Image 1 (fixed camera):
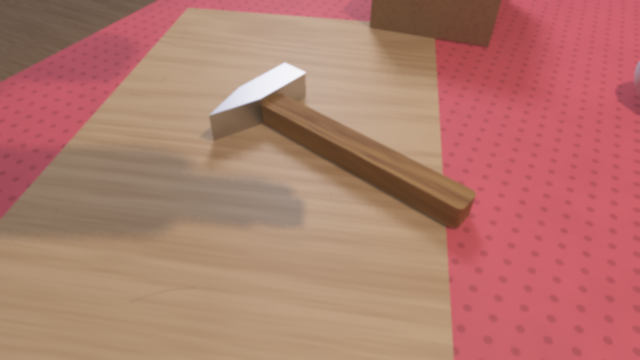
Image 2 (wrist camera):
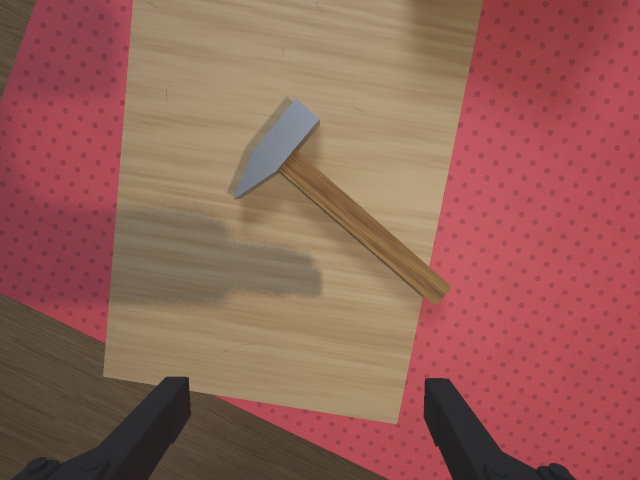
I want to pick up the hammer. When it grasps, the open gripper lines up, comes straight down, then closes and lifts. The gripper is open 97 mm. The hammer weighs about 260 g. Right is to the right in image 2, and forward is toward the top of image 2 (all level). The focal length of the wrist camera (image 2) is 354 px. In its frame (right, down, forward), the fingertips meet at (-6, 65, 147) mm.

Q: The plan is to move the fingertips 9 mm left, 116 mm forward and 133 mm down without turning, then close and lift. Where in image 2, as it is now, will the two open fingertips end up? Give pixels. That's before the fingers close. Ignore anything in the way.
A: (239, 150) and (370, 149)

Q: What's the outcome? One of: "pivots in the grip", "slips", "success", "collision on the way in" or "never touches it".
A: success
